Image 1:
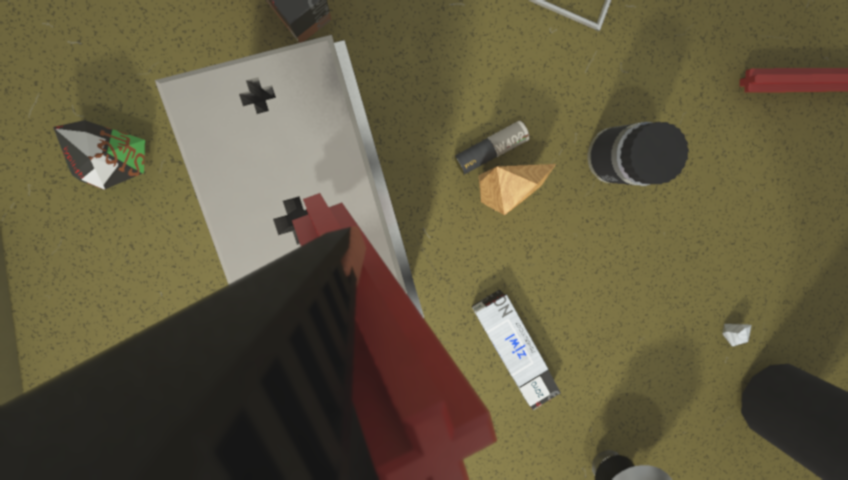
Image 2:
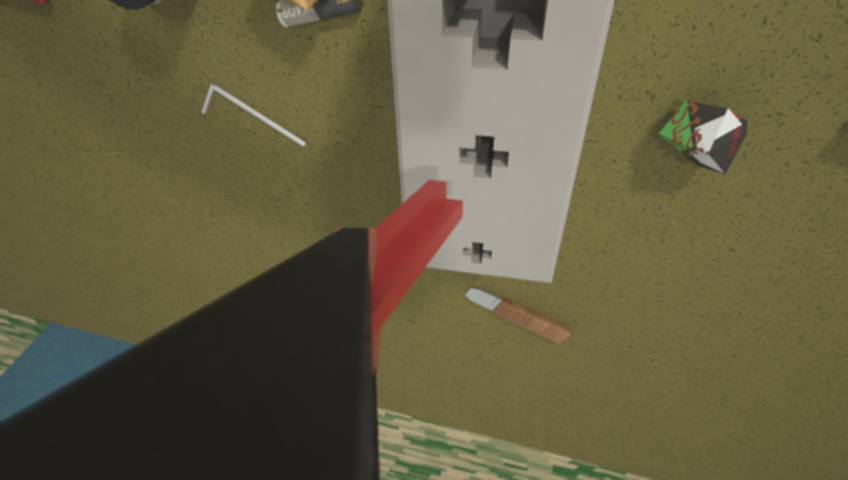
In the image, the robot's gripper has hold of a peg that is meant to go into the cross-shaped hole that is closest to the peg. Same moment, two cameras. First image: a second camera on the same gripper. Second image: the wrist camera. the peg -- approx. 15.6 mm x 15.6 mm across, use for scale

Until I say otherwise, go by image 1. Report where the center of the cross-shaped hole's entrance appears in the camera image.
[298, 220]
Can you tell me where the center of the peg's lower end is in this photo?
[320, 218]
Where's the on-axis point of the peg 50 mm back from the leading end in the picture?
[356, 290]
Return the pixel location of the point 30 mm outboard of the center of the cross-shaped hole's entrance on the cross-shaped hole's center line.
[284, 232]
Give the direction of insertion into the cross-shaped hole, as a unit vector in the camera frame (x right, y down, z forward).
[-0.12, -0.15, 0.98]
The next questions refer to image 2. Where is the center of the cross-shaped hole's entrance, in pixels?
[483, 157]
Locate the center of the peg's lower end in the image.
[438, 204]
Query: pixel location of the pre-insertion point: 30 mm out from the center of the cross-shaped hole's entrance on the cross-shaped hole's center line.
[472, 214]
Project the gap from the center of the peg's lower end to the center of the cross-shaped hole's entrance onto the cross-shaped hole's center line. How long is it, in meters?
0.026 m
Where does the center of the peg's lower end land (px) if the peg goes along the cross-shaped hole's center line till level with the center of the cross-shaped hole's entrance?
[452, 156]
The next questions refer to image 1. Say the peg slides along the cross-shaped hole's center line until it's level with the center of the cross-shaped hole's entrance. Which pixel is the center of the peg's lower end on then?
[326, 210]
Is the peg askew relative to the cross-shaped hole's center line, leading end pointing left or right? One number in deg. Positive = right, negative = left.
-13
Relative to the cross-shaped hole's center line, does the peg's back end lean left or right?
Right
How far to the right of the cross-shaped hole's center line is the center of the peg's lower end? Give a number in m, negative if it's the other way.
0.010
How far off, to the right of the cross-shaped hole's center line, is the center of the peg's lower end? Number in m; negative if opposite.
0.010
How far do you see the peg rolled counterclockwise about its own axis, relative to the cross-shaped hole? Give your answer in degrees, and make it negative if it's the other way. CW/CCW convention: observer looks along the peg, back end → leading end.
3
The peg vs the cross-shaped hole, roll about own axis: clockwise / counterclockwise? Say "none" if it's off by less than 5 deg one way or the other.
none
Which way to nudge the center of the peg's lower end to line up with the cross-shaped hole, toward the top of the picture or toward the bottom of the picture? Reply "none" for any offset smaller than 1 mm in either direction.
Down
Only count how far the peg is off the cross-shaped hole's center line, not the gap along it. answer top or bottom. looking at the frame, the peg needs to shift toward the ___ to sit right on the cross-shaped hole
bottom
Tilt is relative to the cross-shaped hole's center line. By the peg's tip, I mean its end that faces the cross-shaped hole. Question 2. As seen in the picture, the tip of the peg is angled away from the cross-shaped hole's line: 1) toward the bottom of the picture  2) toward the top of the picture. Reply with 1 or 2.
2
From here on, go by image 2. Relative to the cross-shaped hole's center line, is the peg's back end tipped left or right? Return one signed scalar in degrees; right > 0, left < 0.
-12
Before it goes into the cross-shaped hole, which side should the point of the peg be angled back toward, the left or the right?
It should be angled back toward the left.
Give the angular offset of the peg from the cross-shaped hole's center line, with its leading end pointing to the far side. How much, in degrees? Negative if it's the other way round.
14
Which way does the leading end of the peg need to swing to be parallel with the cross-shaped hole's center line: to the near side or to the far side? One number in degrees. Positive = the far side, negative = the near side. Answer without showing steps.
-14
